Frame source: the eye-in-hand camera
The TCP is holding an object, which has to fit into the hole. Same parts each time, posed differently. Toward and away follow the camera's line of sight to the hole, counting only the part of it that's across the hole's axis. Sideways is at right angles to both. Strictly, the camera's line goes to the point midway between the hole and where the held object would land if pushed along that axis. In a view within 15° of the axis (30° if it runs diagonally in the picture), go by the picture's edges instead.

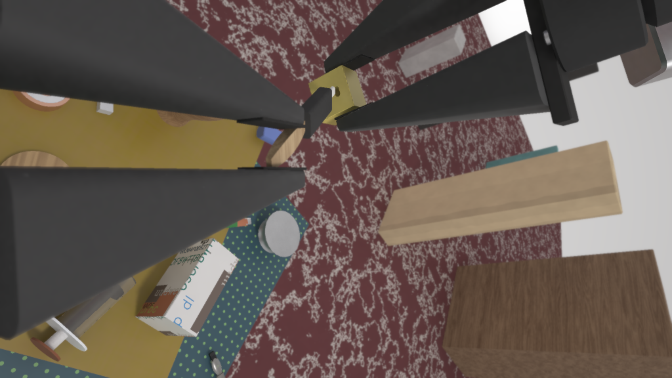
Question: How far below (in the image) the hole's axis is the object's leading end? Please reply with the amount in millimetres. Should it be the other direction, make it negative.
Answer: 0.2

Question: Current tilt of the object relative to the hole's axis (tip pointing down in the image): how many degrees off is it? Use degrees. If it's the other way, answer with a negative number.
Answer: -24

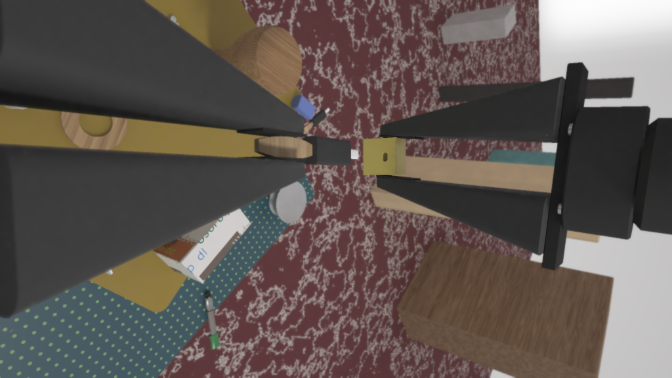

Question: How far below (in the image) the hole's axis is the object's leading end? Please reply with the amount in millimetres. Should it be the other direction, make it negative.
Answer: 0.0

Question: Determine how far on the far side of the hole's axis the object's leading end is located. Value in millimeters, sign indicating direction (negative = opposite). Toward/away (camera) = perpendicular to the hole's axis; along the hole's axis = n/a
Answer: 0.0

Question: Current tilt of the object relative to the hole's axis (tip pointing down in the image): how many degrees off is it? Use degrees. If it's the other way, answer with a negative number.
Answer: 0

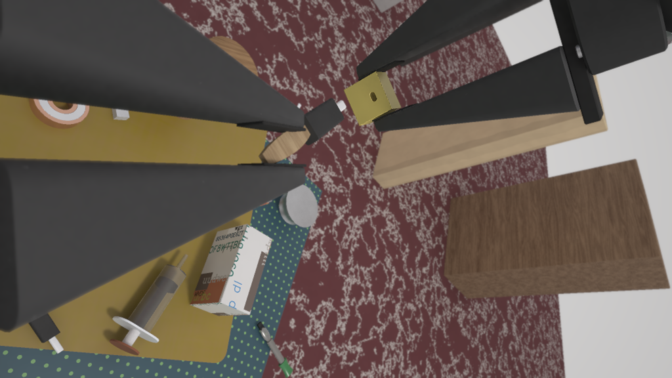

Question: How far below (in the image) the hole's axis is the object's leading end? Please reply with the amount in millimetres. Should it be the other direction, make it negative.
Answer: 2.9

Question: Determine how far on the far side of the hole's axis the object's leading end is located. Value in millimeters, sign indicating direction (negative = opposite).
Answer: 6.9

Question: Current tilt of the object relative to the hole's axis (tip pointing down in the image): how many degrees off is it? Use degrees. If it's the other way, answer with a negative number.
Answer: -13
